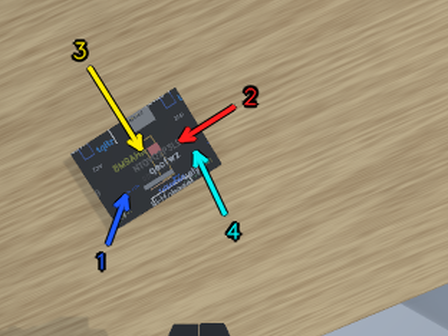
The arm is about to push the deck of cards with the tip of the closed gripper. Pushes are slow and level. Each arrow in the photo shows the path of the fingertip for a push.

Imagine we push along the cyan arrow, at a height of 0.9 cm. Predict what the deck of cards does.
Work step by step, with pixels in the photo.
The push goes from (224, 213) to (195, 152).
In the photo, it goes mostly up.
The center of mass is at (148, 159).
The push's line passes right of the center of mass.
Pushing up, right of the center of mass, turns it counterclockwise.
Answer: It slides, and turns counterclockwise by about 30° (seen from above).
